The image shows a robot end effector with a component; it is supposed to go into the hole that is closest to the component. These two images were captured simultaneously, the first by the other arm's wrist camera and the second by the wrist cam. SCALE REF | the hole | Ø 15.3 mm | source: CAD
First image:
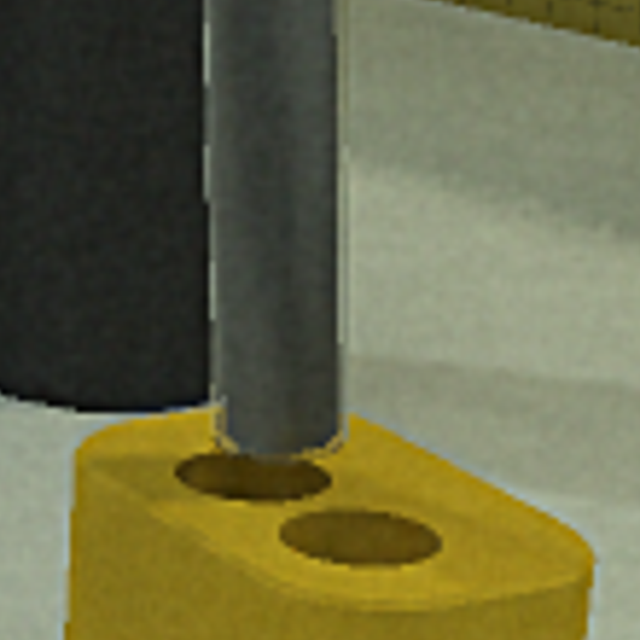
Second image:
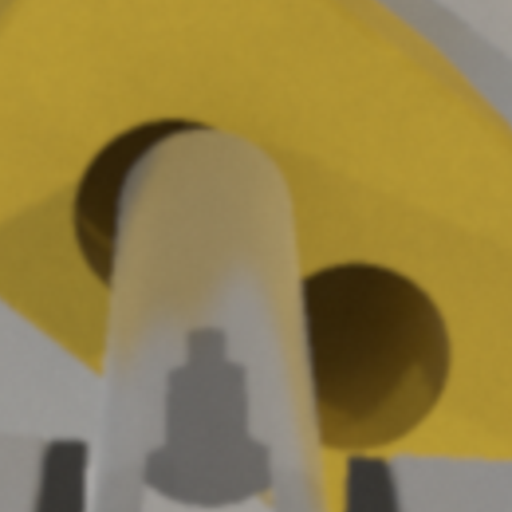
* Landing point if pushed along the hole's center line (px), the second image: (201, 202)
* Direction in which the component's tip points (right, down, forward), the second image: [0.08, -0.16, 0.98]
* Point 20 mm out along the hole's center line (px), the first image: (267, 277)
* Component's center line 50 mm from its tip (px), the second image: (207, 385)
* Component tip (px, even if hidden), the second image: (205, 211)
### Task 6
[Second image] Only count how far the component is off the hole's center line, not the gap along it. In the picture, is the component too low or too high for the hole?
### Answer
It's too high in the picture.
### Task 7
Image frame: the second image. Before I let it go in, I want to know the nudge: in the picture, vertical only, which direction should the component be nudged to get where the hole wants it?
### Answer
Down
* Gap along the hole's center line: 3.2 mm
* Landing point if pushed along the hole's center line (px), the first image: (279, 476)
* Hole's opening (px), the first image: (253, 475)
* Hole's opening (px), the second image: (170, 214)
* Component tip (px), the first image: (281, 446)
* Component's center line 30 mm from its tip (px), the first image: (276, 140)
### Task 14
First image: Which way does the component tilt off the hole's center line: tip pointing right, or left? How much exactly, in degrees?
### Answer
Right, 5°
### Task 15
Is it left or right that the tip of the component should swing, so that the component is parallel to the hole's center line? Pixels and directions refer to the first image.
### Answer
Left
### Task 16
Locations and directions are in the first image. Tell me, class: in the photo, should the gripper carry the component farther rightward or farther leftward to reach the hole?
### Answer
It should carry it farther leftward.
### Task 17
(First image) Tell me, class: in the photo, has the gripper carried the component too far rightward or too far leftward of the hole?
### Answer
It has carried it too far rightward.
